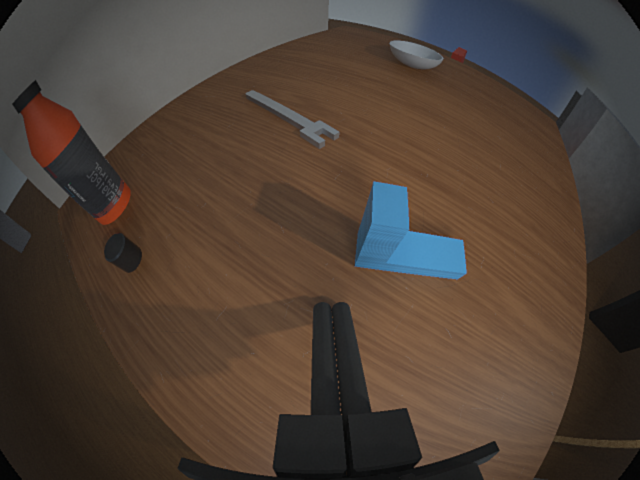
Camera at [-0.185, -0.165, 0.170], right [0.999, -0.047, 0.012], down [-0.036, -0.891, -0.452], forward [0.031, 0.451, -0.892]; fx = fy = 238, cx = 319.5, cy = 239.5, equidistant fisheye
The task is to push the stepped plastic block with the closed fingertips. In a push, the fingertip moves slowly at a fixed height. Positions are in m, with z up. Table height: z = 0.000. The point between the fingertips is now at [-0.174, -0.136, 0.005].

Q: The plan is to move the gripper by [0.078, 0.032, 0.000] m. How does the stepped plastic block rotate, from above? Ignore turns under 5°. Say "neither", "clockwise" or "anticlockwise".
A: anticlockwise
